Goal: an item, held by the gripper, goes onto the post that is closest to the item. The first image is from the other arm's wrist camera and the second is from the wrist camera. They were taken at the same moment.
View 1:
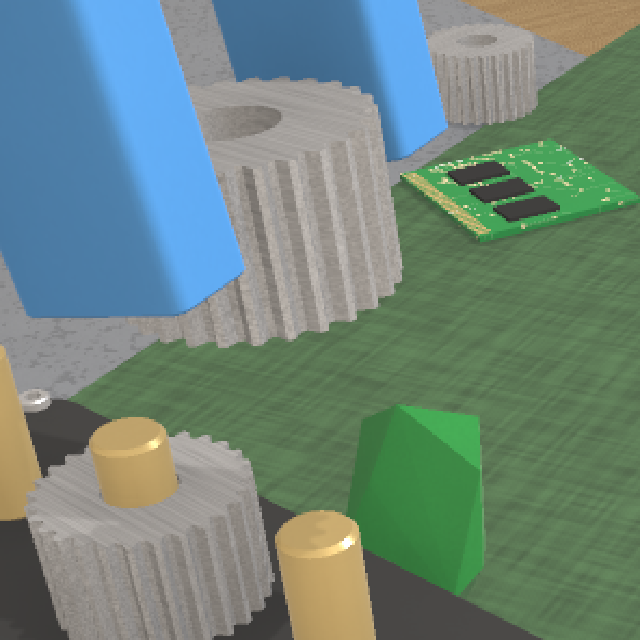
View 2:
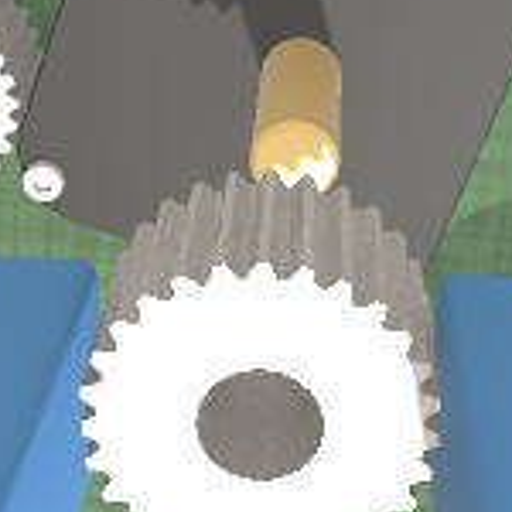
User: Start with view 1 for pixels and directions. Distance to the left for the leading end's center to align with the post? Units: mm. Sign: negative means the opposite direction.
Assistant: -1.1
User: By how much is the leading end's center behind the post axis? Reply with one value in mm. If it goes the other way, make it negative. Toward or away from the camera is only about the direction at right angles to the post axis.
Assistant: -0.8
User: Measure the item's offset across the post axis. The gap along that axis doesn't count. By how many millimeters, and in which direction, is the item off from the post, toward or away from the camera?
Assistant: 0.8 mm toward the camera
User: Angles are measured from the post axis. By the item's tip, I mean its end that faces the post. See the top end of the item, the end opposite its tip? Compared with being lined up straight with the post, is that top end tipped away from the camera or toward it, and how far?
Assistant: Away from the camera, 2 degrees.
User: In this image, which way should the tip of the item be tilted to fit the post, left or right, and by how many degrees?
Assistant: Left, 2 degrees
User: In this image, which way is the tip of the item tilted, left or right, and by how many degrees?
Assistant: Right, 2 degrees
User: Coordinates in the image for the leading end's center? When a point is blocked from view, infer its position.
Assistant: (263, 286)
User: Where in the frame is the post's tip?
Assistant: (316, 530)
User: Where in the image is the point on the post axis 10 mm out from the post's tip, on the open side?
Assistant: (304, 461)
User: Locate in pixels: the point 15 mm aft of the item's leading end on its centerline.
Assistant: (236, 156)
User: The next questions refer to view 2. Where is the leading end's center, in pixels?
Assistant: (268, 316)
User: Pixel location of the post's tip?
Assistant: (294, 164)
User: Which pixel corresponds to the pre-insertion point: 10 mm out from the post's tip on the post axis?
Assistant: (291, 204)
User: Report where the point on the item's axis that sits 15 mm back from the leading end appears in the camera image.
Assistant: (261, 402)
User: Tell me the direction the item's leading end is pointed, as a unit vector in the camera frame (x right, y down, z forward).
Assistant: [0.02, -0.31, 0.95]
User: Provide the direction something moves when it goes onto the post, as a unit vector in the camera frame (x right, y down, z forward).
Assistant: [0.03, -0.35, 0.94]
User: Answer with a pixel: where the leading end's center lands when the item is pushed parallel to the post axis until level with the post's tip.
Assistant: (283, 161)
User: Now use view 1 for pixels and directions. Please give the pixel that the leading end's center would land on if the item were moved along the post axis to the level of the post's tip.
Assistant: (308, 534)
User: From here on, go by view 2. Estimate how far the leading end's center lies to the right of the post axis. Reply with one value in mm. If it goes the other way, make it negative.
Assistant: -1.3
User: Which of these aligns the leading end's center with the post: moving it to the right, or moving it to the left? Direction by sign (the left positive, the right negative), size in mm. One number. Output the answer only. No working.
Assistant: -1.3
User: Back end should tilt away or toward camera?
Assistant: away
